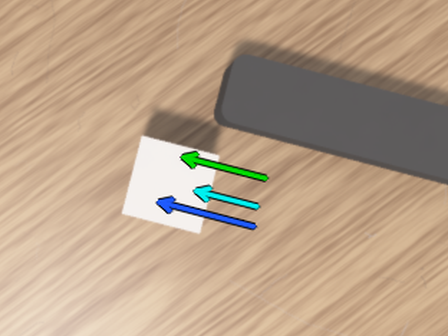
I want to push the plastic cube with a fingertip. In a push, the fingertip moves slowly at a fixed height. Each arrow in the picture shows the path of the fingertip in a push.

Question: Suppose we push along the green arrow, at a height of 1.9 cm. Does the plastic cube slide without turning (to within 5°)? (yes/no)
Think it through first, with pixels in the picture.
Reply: The push goes from (265, 178) to (183, 157).
In the picture, it goes mostly left.
The center of mass is at (168, 182).
The push's line passes above the center of mass.
Pushing left, above the center of mass, turns it counterclockwise.
Answer: no
